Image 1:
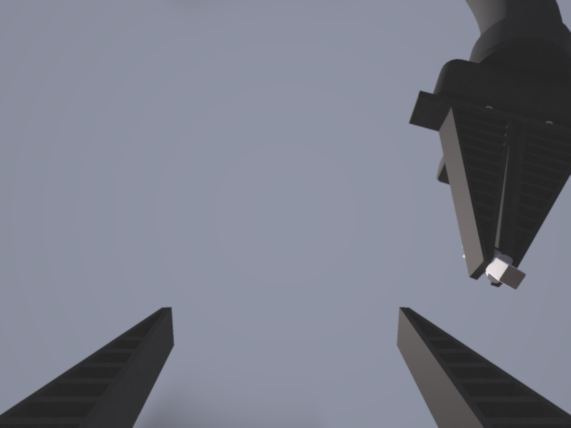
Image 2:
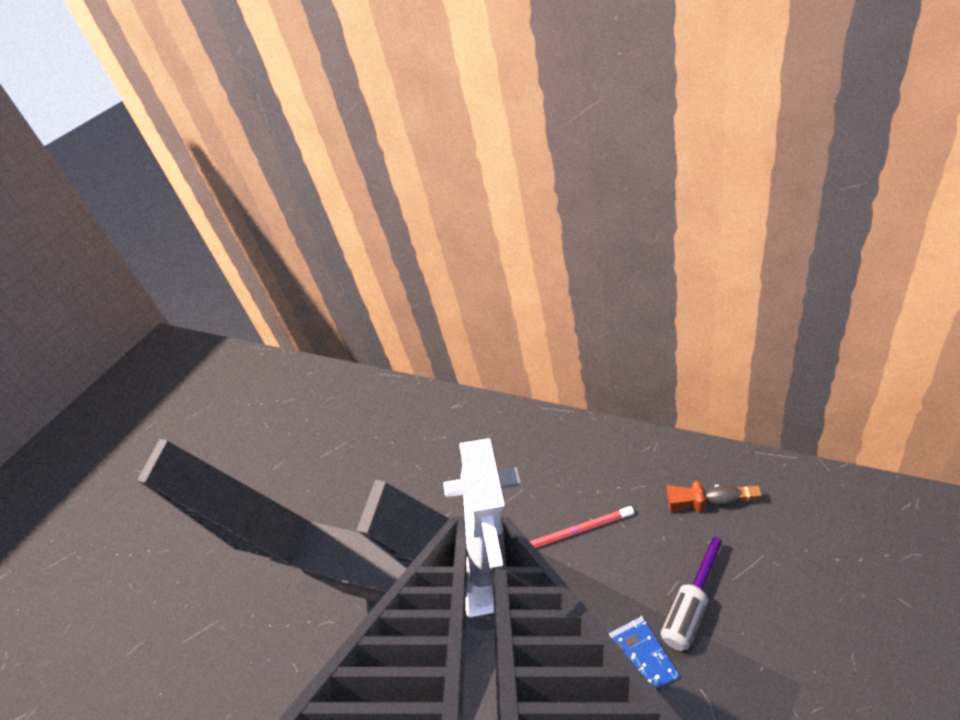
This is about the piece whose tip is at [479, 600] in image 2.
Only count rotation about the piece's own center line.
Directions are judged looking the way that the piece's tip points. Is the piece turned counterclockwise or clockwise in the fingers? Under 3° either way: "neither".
counterclockwise
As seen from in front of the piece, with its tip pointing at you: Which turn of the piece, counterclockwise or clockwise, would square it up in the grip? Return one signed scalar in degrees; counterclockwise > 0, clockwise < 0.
10
